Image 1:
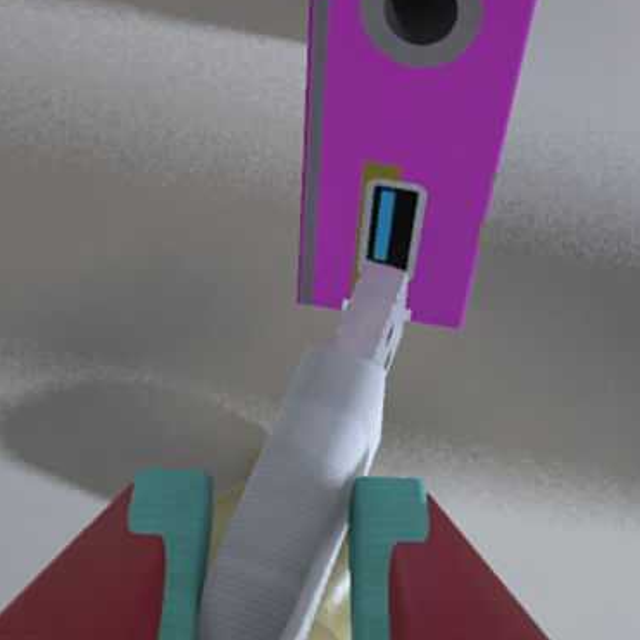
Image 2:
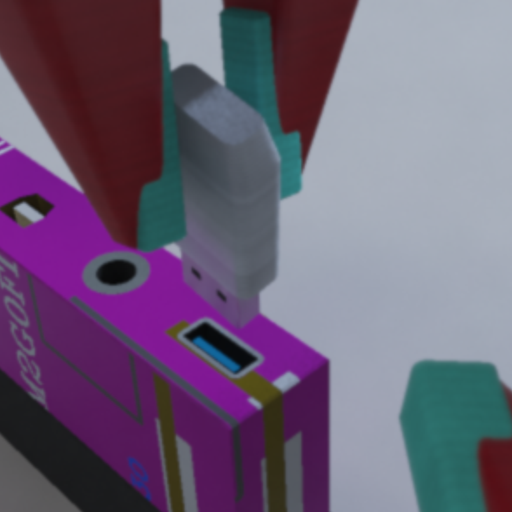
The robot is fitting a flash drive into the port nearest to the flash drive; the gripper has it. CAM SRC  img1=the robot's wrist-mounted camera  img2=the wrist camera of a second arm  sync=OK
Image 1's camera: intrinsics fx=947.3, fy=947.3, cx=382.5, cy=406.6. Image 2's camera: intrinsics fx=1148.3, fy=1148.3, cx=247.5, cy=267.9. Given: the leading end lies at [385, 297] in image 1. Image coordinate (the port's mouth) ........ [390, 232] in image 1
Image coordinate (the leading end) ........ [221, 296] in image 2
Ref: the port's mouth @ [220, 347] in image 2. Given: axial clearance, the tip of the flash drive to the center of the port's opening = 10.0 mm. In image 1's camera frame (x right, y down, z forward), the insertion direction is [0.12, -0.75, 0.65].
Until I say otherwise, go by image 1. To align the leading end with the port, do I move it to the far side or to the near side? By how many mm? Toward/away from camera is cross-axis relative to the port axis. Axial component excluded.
Near side, 0.5 mm
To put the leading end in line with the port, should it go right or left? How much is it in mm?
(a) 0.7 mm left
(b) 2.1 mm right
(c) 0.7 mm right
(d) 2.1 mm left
a
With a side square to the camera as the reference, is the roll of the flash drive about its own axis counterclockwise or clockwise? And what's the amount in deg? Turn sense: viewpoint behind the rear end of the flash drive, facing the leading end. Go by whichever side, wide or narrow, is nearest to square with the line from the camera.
Counterclockwise, 9.7°
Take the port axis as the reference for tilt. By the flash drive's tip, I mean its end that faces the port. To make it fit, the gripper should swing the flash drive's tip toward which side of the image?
Left
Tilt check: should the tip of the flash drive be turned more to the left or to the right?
left
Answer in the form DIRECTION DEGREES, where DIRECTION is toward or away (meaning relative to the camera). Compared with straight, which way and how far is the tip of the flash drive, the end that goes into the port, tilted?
toward 14.3
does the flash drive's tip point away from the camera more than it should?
no
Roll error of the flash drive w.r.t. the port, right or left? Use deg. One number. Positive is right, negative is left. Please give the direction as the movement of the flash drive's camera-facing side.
-0.5
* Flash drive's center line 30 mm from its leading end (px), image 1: [281, 557]
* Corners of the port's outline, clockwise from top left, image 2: [181, 335], [205, 320], [259, 359], [235, 375]
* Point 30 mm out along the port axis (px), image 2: [206, 185]
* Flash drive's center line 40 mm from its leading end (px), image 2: [210, 114]
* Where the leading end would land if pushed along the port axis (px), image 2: [225, 346]
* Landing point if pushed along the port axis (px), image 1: [396, 237]
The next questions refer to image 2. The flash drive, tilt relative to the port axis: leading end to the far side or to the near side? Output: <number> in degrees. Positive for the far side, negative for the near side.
17.3
